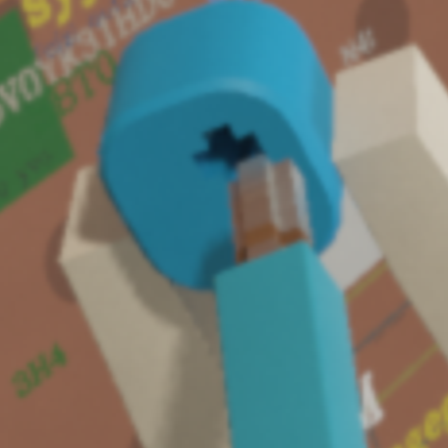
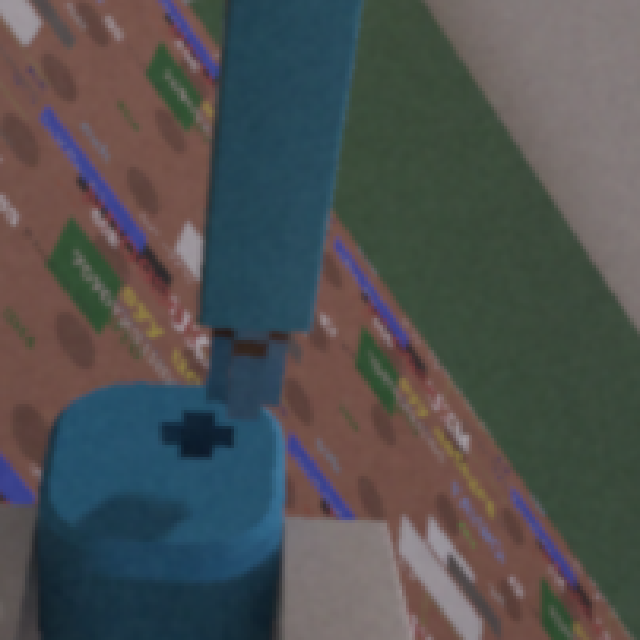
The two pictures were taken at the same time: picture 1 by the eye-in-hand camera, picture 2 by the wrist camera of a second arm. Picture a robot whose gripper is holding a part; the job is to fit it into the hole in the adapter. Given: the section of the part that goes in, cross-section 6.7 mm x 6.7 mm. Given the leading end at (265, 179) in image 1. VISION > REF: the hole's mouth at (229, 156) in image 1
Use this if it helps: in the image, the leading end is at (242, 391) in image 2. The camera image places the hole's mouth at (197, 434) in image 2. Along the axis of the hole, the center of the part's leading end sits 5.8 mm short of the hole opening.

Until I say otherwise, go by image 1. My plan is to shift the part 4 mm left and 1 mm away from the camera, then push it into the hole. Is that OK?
No. Tilt the part's rear end 9° left and 12° towards the camera, pivoting on its leading end. Then make that move, and push it straight in.
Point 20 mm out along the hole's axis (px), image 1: (215, 267)
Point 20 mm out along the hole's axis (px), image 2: (206, 254)
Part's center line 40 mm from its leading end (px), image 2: (282, 69)
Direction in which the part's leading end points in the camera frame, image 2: [-0.11, 0.70, 0.70]
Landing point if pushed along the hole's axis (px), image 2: (239, 441)
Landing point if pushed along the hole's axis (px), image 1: (268, 148)
